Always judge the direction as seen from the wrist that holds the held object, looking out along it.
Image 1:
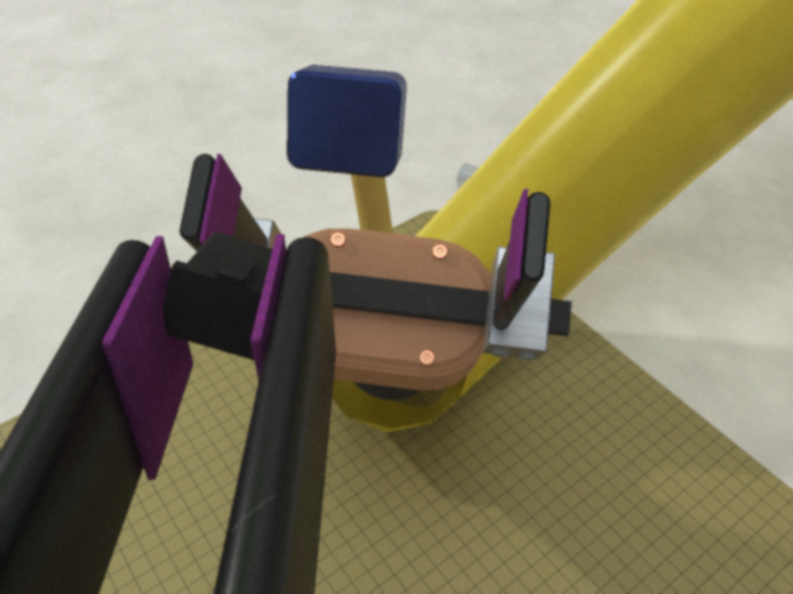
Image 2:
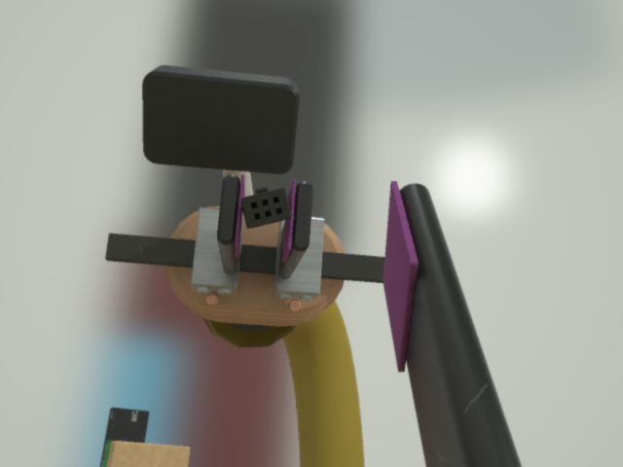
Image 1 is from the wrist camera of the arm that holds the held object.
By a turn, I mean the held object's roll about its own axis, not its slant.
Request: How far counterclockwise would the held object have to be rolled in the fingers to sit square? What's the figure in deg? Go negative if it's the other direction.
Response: +19
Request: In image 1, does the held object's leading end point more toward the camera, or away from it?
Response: Away
